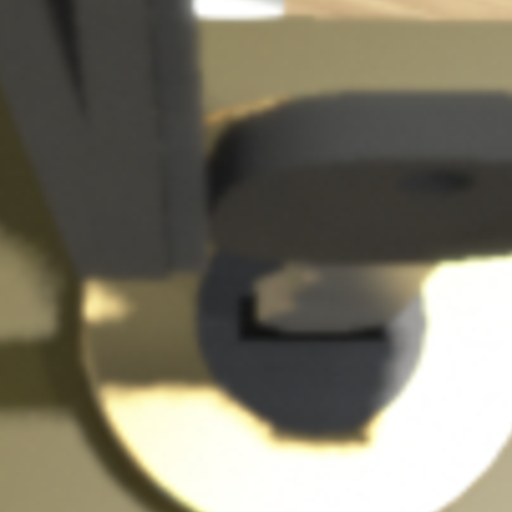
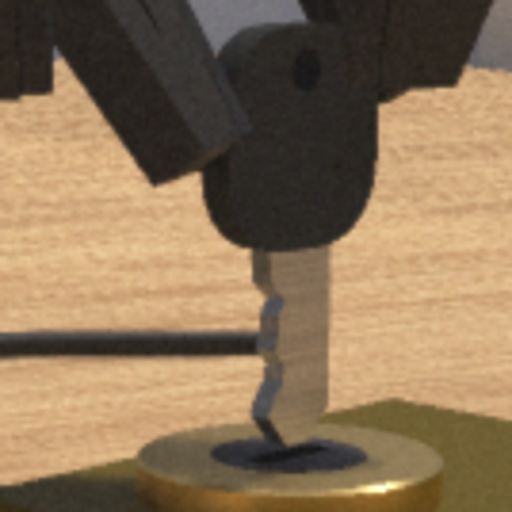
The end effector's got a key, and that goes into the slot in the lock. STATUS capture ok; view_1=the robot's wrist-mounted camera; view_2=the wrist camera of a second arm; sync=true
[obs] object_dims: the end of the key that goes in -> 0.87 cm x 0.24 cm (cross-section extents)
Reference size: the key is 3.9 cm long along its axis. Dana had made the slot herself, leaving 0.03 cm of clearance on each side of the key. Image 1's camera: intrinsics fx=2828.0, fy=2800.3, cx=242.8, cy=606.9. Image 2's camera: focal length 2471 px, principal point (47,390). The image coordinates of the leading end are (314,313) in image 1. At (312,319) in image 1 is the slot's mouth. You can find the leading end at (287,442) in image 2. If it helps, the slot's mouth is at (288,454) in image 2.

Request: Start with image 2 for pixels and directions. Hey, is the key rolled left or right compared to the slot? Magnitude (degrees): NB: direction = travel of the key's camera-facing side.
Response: 0°
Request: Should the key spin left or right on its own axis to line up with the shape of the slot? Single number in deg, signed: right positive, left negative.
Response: 0
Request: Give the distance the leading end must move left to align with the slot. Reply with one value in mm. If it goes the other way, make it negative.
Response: 0
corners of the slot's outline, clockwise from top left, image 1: (237,295), (385,296), (387,342), (238,341)
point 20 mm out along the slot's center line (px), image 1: (375,235)
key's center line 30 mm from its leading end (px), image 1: (415,176)
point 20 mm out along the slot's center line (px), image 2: (291,242)
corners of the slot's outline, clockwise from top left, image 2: (243,459), (309,444), (332,449), (266,465)
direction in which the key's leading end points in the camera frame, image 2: [0.01, 0.98, 0.20]
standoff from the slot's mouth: 1 mm
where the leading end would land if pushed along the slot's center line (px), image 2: (287,454)
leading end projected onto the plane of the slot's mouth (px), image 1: (310,317)
